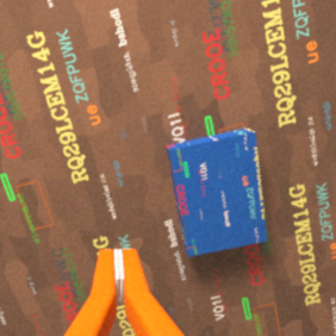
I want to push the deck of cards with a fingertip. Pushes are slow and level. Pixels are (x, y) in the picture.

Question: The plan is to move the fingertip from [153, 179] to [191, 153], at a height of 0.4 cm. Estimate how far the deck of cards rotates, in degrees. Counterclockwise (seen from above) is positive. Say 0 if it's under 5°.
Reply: -25
